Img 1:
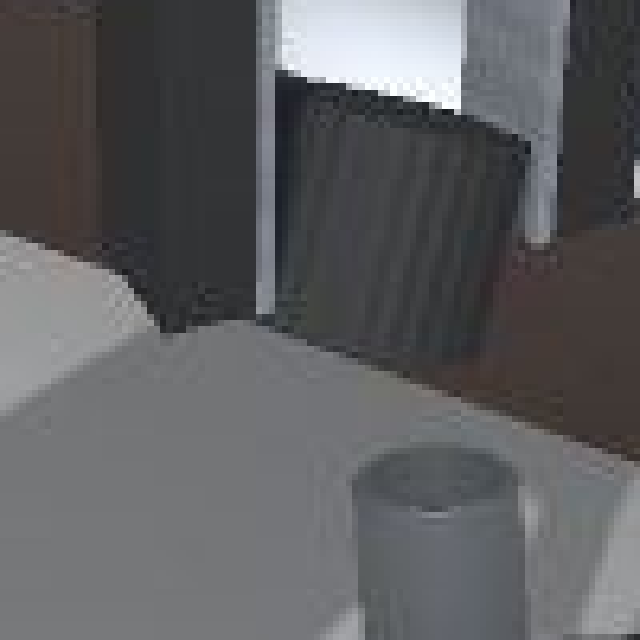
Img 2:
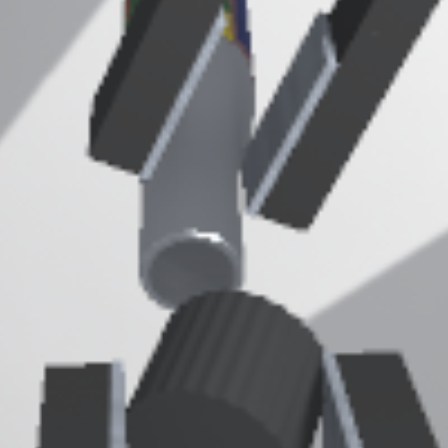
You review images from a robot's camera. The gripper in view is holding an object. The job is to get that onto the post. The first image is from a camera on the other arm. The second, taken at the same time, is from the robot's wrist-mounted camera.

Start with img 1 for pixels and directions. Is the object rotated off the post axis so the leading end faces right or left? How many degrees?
left, 17 degrees
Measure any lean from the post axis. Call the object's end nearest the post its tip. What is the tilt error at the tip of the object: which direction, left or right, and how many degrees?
Left, 17°
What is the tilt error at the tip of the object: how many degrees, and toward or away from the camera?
6° toward the camera
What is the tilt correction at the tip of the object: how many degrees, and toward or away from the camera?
6° away from the camera
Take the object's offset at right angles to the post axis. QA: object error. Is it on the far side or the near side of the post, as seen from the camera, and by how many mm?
Near side, 1.8 mm
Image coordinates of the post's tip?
(436, 476)
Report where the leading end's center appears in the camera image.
(352, 321)
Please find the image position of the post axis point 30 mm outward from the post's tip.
(415, 106)
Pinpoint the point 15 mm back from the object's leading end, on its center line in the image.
(397, 133)
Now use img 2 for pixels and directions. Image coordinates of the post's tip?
(191, 275)
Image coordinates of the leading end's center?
(245, 359)
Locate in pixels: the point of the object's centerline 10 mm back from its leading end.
(222, 420)
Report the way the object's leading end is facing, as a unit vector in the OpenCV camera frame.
[0.35, -0.40, 0.84]
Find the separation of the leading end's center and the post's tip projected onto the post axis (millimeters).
13.7 mm
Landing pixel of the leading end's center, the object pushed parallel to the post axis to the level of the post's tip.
(240, 280)
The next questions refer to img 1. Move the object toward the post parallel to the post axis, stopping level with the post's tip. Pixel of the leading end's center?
(362, 489)
